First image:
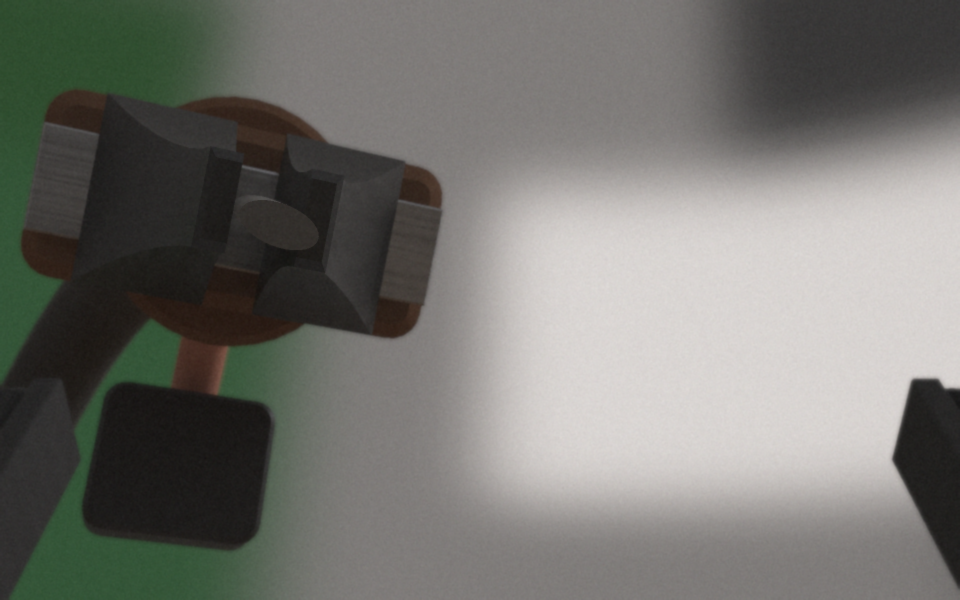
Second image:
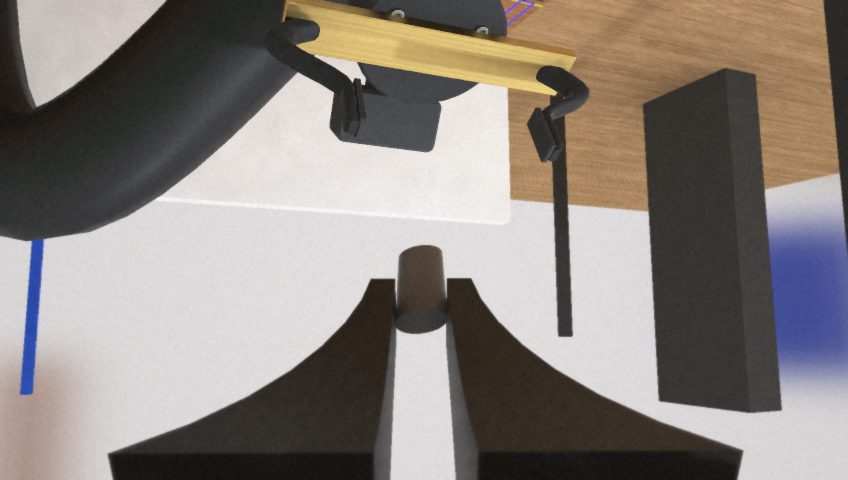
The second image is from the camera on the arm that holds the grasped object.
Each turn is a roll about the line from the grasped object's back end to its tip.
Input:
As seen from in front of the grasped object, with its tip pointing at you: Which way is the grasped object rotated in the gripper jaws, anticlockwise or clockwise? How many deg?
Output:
10° clockwise
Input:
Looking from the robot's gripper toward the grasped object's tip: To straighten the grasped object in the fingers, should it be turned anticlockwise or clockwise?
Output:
Clockwise
